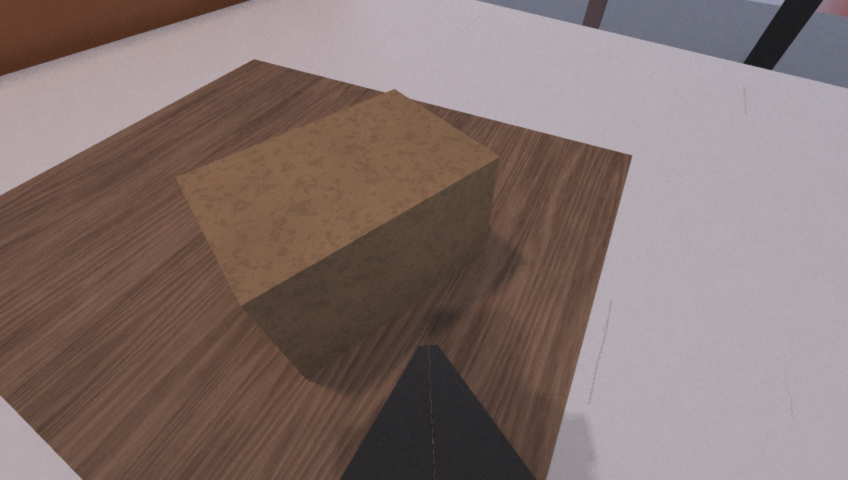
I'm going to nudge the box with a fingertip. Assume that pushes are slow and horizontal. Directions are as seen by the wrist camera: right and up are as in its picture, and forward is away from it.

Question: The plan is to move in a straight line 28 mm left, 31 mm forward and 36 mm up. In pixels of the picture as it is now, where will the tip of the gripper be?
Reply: (365, 251)

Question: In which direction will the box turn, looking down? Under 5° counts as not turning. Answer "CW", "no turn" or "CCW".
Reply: no turn

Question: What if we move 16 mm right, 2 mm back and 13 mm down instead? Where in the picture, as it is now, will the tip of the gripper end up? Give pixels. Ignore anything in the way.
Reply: (474, 394)
